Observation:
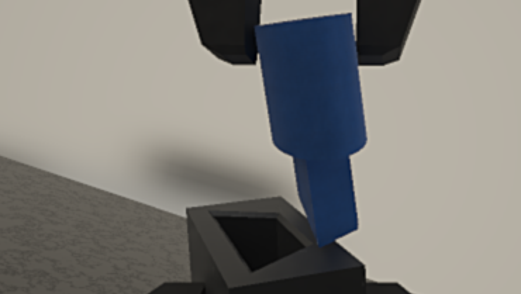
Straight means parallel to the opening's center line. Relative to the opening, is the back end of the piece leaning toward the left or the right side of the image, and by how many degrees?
Toward the left side, 6 degrees
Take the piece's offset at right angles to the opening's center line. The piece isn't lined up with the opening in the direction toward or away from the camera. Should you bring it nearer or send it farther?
Nearer
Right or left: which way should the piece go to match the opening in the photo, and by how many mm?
Left, 12.9 mm
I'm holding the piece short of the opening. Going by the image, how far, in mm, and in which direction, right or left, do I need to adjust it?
12.9 mm, left
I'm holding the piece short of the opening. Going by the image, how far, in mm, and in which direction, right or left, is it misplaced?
12.9 mm, right
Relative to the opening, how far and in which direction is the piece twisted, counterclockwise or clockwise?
It's twisted 11° clockwise.
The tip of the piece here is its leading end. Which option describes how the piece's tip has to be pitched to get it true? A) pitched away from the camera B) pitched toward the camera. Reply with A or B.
B
